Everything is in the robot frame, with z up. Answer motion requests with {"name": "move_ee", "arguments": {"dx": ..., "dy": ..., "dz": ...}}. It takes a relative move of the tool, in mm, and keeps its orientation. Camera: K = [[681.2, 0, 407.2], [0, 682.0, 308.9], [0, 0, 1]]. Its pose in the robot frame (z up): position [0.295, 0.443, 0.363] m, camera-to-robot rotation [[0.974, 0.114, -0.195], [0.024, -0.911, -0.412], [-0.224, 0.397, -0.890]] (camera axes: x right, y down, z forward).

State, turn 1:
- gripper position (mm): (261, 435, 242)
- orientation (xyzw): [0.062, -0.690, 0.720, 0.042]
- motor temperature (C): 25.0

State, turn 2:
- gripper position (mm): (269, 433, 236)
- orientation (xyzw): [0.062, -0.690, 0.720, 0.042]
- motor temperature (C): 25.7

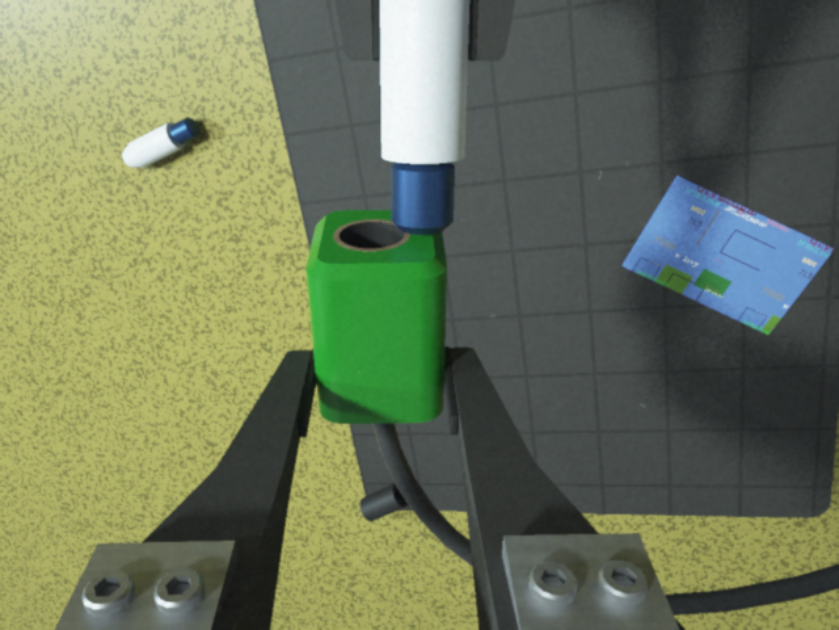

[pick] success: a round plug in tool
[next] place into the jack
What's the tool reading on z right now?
236

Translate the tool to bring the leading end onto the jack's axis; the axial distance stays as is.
{"name": "move_ee", "arguments": {"dx": -9, "dy": 0, "dz": 3}}

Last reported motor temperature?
25.7 C

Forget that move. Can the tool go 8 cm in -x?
{"name": "move_ee", "arguments": {"dx": -80, "dy": 0, "dz": 0}}
